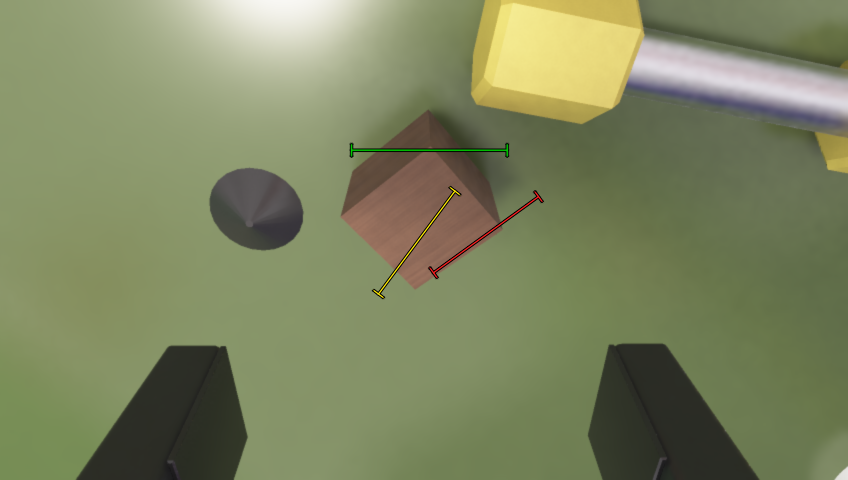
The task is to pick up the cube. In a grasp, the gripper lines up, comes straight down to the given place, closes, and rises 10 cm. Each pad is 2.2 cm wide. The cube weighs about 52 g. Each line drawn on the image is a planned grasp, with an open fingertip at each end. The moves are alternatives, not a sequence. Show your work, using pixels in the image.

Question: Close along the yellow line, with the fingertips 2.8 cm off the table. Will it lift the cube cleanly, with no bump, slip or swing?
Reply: Open fingertips: (378, 293) and (454, 191)
Way in: a finger hits the cube at (434, 195).
Answer: No

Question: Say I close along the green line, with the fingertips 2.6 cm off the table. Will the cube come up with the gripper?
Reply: Open fingertips: (351, 150) and (507, 150)
Way in: clear.
The fingers overlap it by 1.8 cm from their tips.
They meet a corner or a slope.
That's too steep for friction to hold.
Answer: No.
